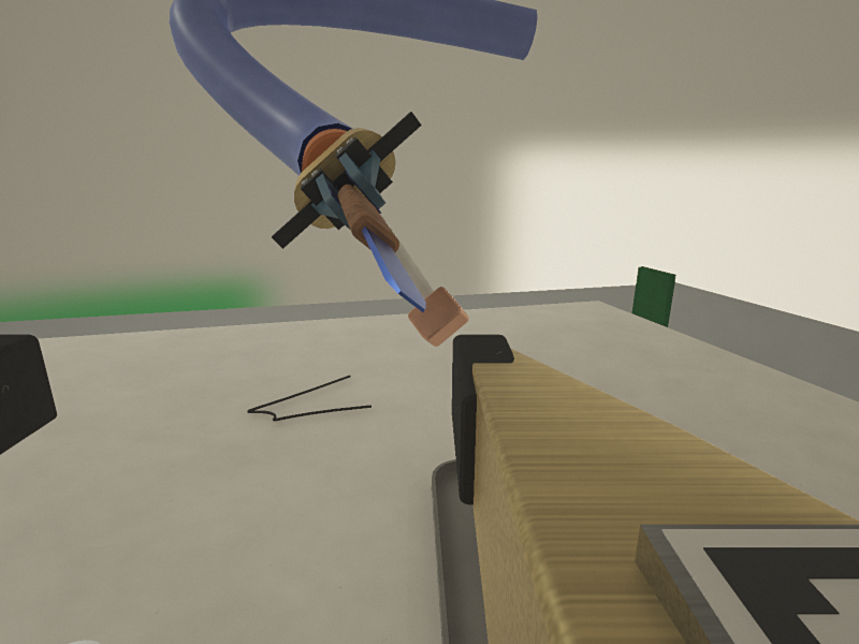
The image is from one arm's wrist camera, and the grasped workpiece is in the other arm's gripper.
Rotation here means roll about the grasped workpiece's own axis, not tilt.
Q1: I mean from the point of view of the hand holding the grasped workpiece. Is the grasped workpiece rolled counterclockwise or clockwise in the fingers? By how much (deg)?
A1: 9° clockwise
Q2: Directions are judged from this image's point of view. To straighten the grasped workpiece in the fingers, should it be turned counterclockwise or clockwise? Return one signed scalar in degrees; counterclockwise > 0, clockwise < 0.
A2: -9
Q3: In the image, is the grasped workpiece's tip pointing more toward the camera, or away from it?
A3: toward
